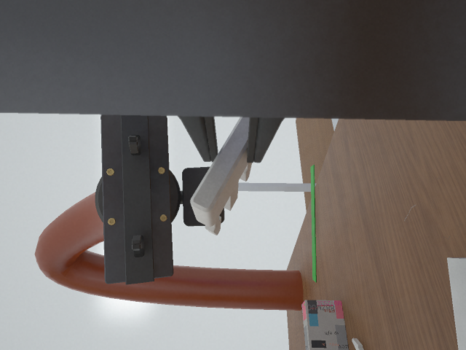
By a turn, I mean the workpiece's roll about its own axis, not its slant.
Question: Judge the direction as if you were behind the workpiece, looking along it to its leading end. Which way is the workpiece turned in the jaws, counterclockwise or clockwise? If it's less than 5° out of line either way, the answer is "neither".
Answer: clockwise

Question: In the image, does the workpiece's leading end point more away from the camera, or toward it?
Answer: away
